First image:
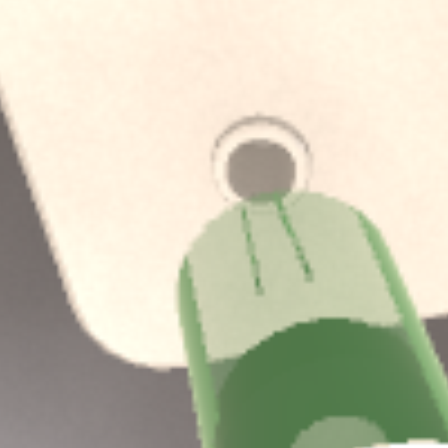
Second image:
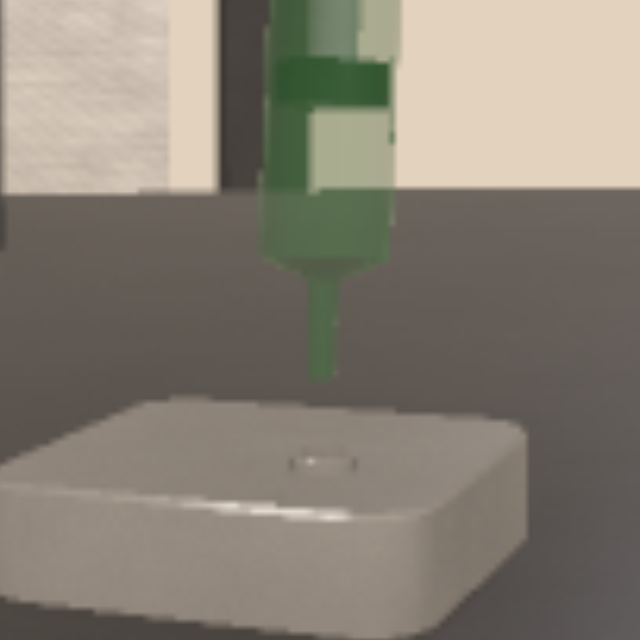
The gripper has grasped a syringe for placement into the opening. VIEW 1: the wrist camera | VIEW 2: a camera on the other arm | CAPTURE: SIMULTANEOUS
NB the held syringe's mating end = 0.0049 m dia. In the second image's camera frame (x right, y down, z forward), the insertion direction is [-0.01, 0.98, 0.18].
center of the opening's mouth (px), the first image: [260, 171]
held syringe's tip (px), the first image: [262, 212]
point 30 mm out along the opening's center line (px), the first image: [253, 319]
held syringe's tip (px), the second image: [320, 379]
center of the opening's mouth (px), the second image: [323, 452]
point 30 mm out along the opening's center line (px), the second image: [321, 247]
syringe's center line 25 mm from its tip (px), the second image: [325, 206]
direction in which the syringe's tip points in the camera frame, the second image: [-0.04, 1.00, 0.03]
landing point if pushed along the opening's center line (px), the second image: [320, 451]
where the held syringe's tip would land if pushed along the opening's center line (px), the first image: [265, 165]
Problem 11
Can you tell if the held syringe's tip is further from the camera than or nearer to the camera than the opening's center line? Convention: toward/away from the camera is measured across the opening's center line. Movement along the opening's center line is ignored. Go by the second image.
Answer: further
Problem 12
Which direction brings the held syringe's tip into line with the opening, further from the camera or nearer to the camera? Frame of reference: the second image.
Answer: nearer
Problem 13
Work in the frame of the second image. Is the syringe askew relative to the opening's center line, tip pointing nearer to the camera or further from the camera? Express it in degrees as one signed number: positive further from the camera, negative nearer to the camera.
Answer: -8
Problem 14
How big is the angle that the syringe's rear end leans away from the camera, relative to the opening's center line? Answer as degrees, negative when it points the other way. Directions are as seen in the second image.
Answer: 8
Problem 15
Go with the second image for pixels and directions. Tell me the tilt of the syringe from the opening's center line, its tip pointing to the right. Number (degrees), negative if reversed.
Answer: -2
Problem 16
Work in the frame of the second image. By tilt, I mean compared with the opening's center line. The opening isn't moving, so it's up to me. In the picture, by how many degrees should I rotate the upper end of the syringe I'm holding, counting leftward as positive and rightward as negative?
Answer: 2°
